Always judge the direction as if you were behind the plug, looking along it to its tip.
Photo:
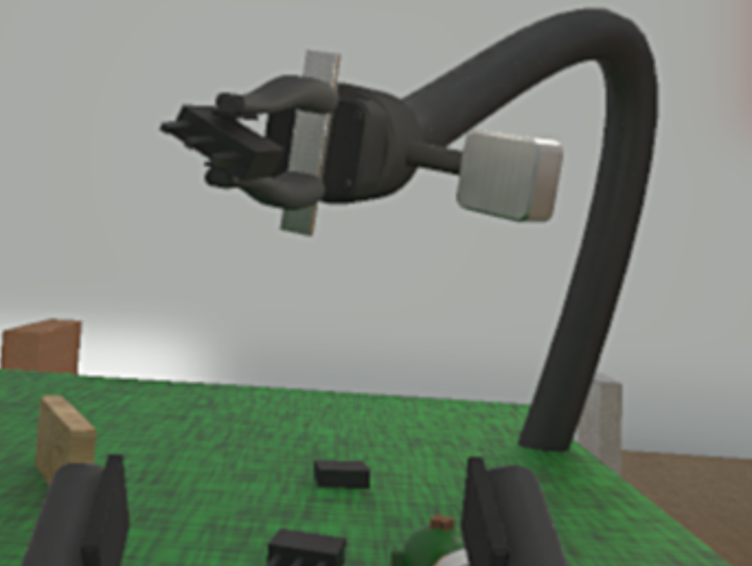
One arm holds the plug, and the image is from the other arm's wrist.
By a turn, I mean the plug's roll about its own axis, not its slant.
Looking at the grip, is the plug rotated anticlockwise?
Yes
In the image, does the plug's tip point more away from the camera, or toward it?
Toward
